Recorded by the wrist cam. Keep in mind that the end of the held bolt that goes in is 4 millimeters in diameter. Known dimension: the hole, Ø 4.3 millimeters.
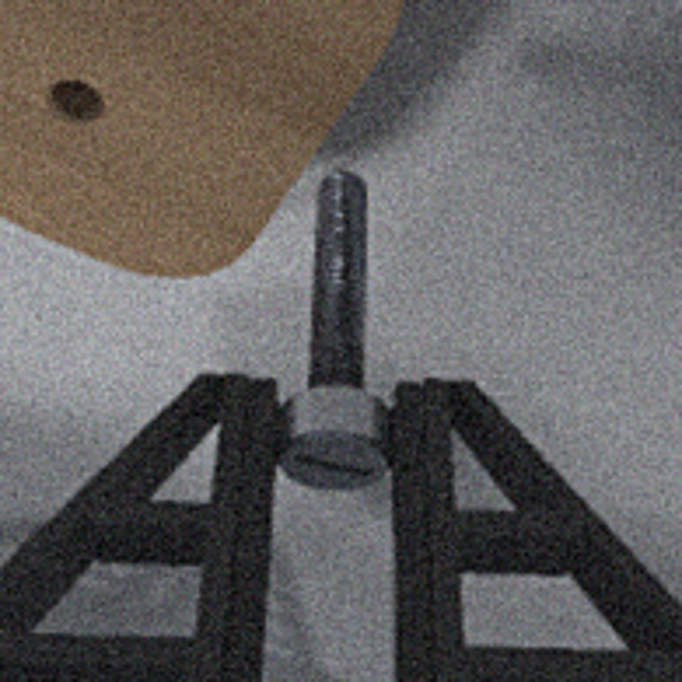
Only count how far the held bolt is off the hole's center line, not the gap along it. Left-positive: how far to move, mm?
22 mm
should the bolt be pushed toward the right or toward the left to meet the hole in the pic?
toward the left
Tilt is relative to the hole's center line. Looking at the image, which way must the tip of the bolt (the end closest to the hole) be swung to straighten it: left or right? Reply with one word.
right
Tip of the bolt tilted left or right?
Left
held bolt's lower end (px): (342, 186)
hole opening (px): (77, 104)
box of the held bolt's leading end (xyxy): [318, 168, 367, 203]
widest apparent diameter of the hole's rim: 57 px
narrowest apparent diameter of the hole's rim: 37 px
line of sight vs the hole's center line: 46°
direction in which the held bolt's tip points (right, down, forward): [0.03, -0.78, 0.62]
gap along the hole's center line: 1 mm
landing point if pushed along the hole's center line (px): (345, 174)
